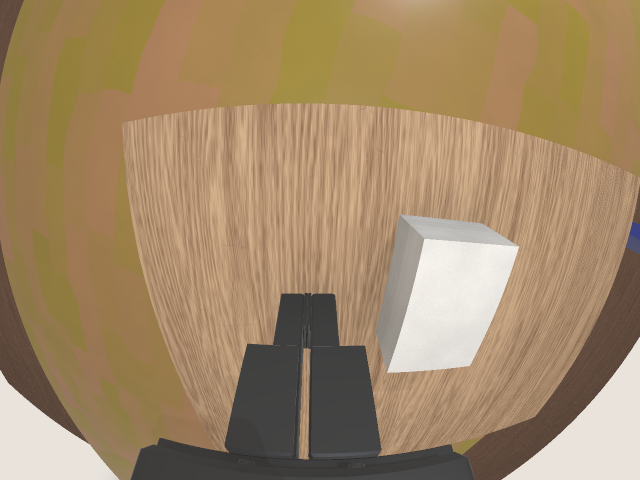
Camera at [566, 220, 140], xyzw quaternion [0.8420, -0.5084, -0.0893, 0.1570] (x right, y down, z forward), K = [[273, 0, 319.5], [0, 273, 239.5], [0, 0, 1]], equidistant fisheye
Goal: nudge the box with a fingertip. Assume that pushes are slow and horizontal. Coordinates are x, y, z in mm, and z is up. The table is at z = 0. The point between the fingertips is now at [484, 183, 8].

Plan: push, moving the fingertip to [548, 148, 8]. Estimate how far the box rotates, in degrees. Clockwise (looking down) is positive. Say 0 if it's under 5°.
32
